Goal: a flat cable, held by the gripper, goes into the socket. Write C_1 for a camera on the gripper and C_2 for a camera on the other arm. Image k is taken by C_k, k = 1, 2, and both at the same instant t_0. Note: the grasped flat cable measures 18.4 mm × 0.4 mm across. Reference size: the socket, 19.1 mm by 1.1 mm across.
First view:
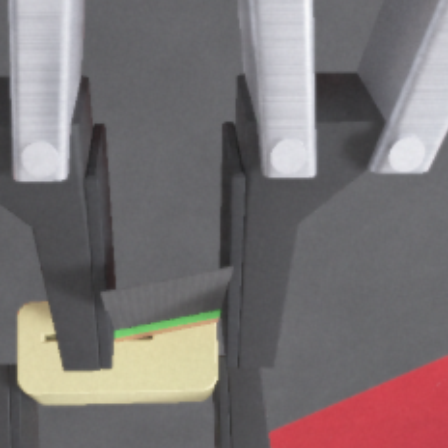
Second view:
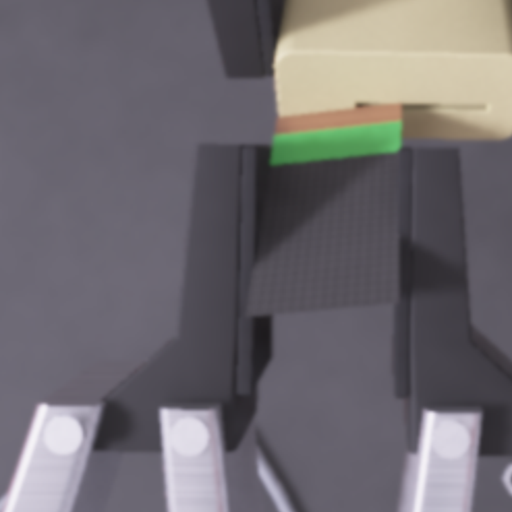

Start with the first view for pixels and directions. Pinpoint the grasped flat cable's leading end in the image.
[166, 331]
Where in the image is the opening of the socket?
[97, 336]
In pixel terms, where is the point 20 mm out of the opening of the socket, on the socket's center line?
[86, 310]
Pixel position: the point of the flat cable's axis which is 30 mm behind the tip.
[167, 289]
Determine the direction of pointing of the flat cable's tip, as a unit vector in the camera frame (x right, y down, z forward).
[-0.03, 0.10, 0.99]
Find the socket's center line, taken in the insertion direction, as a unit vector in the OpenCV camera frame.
[-0.02, 0.10, 0.99]
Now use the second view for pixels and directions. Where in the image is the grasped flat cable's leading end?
[339, 110]
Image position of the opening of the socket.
[422, 107]
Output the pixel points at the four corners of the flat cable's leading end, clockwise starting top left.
[279, 116], [398, 102], [398, 104], [280, 118]
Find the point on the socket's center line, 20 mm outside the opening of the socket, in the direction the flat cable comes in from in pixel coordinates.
[424, 210]
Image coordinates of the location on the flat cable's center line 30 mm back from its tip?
[324, 275]
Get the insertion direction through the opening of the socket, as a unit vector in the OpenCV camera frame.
[0.00, -0.68, 0.73]
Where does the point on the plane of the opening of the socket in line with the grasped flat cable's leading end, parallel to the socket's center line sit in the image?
[339, 109]
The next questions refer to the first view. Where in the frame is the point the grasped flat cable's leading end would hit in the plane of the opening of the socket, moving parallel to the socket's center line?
[166, 331]
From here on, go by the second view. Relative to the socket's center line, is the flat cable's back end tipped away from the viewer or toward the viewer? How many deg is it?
0°
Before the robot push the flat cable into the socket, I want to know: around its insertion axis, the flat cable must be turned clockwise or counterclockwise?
Clockwise
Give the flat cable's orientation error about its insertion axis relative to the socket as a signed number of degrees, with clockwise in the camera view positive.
-11°
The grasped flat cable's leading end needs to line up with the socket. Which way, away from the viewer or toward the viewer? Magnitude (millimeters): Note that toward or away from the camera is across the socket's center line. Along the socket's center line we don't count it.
Toward, 0.8 mm
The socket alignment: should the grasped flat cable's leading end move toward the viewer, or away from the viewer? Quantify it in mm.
Toward, 0.8 mm
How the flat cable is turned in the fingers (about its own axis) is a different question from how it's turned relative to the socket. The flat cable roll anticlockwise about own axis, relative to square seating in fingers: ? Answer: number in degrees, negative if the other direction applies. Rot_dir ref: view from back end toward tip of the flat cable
11
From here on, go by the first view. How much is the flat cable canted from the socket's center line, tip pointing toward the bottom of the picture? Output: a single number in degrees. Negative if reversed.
0
